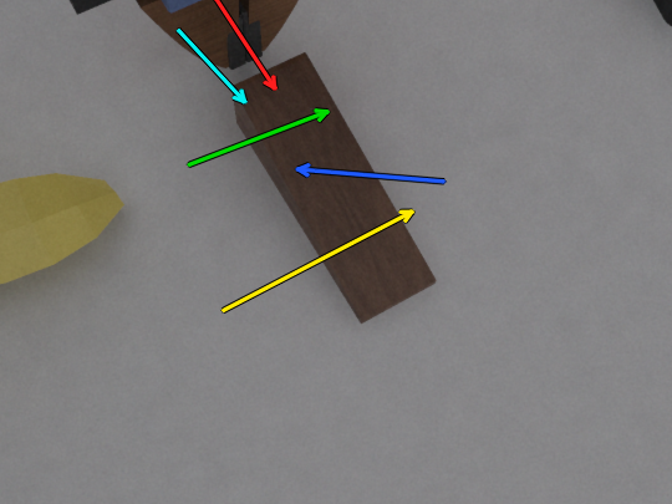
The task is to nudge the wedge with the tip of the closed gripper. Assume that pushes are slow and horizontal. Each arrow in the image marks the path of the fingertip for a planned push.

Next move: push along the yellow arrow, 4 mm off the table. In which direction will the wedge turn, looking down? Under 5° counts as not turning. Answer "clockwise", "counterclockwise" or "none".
counterclockwise

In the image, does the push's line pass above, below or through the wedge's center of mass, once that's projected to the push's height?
Below it

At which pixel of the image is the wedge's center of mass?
[315, 163]

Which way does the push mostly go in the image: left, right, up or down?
right
